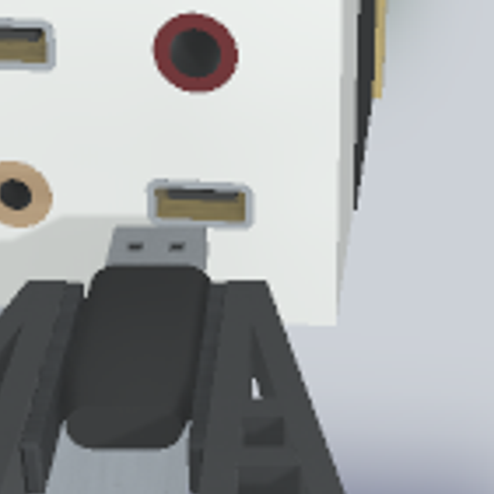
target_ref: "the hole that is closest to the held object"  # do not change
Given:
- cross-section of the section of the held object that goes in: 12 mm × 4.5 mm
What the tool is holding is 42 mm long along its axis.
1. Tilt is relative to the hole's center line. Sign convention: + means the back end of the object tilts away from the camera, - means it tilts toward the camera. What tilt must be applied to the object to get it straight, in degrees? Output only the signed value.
+2
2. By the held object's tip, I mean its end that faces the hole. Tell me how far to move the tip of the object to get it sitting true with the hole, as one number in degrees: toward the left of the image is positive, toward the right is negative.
-4°
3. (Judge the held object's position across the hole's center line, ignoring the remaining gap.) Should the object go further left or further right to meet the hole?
right
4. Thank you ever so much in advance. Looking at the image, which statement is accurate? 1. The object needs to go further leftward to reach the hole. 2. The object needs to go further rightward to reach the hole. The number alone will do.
2
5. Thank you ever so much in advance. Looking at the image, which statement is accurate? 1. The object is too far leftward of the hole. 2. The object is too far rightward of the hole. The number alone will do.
1
